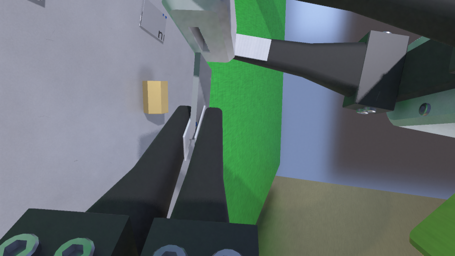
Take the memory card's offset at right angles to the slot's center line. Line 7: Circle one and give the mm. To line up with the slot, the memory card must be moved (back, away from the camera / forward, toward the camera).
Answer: Forward, toward the camera, 14.0 mm
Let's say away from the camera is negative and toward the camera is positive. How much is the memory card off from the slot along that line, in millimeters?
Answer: -14.0 mm
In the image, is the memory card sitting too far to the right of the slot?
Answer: Yes
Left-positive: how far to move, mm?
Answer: 2.0 mm
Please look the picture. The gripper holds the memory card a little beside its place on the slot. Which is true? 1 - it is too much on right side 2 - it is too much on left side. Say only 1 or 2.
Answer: 1
